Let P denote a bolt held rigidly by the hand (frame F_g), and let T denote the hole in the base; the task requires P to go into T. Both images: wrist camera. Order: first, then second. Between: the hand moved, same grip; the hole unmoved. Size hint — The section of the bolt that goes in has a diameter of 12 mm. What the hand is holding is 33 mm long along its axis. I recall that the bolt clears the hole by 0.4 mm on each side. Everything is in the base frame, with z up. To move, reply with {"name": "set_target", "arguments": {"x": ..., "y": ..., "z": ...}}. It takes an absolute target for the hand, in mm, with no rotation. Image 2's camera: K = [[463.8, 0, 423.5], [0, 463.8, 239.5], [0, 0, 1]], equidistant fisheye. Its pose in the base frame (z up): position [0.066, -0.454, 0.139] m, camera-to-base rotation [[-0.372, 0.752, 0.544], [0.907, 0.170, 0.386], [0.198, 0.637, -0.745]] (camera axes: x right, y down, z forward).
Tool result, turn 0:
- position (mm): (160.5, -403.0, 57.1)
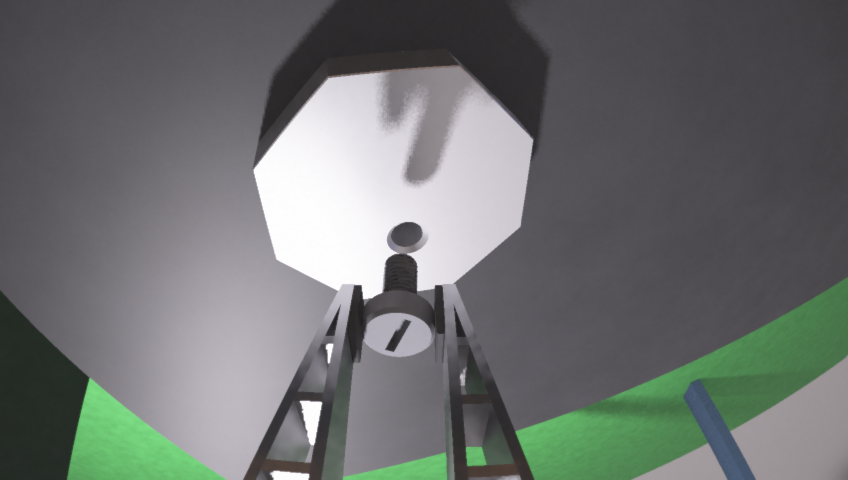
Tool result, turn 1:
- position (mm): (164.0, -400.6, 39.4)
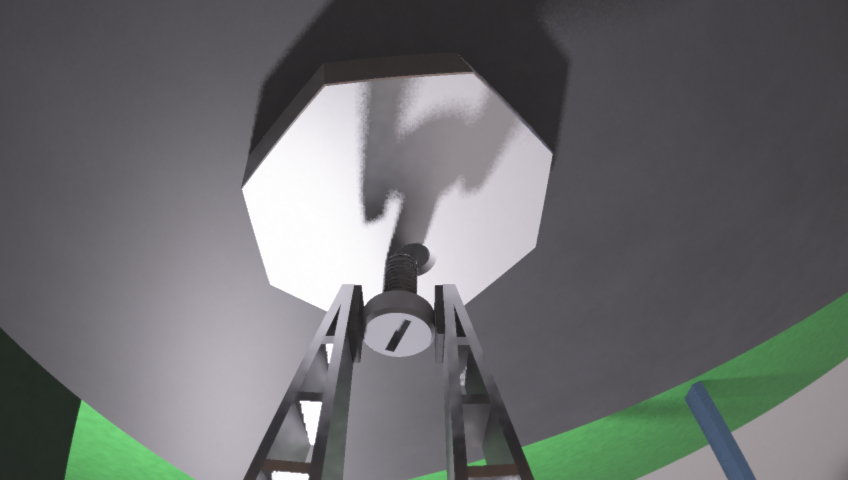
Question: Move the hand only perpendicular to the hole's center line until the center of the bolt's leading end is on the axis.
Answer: {"name": "set_target", "arguments": {"x": 162.0, "y": -396.3, "z": 39.4}}
